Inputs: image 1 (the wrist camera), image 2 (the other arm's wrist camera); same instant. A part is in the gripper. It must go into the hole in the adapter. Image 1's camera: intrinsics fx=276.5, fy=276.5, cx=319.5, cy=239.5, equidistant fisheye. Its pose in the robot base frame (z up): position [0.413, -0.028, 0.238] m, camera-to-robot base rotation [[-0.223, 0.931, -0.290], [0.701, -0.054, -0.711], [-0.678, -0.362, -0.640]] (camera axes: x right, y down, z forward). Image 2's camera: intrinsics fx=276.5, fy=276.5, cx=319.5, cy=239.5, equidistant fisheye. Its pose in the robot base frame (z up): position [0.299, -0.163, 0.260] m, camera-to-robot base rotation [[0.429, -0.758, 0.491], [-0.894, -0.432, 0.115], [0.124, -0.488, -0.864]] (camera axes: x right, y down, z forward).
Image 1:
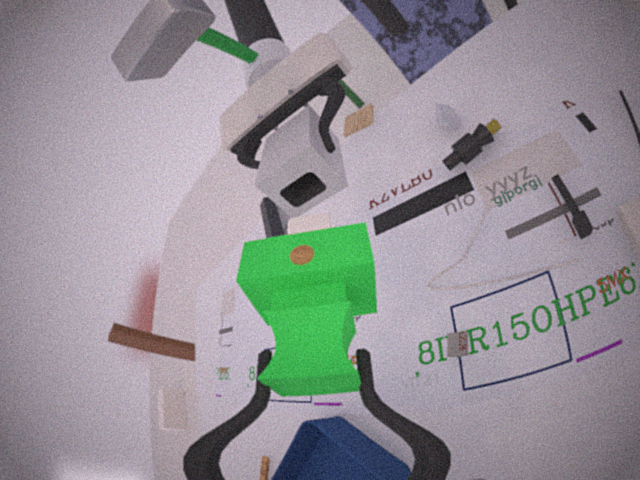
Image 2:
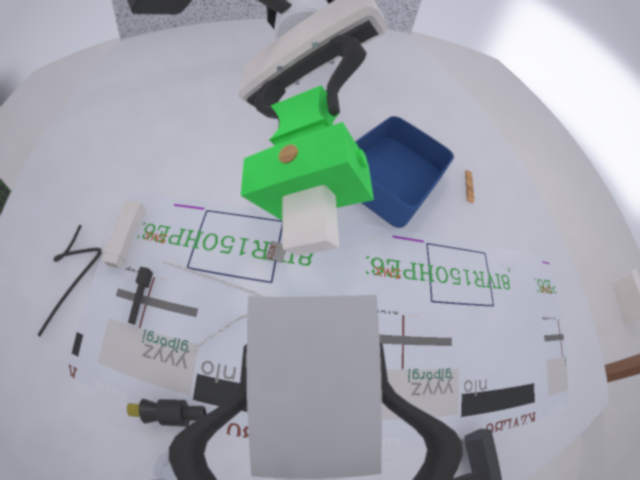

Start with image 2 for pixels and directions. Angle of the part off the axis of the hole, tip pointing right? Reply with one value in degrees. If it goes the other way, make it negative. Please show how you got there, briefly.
Tip at (311, 248)
50 mm back along its center line: (307, 162)
If it were straight, that would be at (310, 164)
The difference has a component of 2.6 px left
At about 1.8 px/mm, that's 2.6 / 1.8 = 1.4 mm
Its tail end leans asin(1.4 / 50) = 2° that way, so its tip points right
So: 2
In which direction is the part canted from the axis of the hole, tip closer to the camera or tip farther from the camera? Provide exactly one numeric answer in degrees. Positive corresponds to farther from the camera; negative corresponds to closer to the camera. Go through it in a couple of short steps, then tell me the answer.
Tip at (311, 248)
50 mm back along its center line: (307, 162)
If it were straight, that would be at (310, 164)
The difference has a component of 2.5 px closer to the camera
At about 1.07 px/mm, that's 2.5 / 1.07 = 2.3 mm
Its tail end leans asin(2.3 / 50) = 3° that way, so its tip points farther from the camera
So: 3
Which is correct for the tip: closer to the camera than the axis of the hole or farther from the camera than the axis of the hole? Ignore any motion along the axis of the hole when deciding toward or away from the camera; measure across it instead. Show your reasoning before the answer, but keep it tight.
Image 2: tip at (311, 248), hole at (316, 305)
Image 1: tip at (311, 224), hole at (302, 190)
Let g be the gap along the axis, d the offset away from image 2's camera, and s the offset to the right in image 2
s ≈ -1.9 mm
In image 2 it looks 26.9 mm out along the axis: 0.99 g - 0.14 d = 26.9
In image 1 it looks 19.6 mm out along the axis: 0.61 g + 0.6 d + 0.52 s = 19.6
Solving: g = 28.0 mm, d = 5.8 mm
So: farther
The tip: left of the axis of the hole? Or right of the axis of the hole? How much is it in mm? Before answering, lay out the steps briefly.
Tip at (311, 248), hole at (316, 305)
Gap along the axis ≈ 28.0 mm
Pushed straight in, it lands at (311, 306)
Its miss has a component of 4.4 px left
Scale that way ≈ 2.26 px/mm
Offset = 4.4 / 2.26 = 1.9 mm
So: 1.9 mm left
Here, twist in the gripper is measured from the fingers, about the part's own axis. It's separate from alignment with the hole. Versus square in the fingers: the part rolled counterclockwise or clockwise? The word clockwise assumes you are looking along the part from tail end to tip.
counterclockwise
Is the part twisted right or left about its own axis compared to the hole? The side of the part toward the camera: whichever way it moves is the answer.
left
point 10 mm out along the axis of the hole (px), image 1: (302, 200)
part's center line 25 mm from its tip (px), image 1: (311, 256)
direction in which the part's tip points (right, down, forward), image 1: [-0.03, -0.70, 0.71]
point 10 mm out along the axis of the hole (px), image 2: (315, 282)
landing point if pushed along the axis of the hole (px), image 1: (311, 194)
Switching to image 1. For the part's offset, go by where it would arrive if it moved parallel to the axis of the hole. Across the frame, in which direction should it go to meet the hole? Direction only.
left
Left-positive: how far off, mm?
-5.3 mm
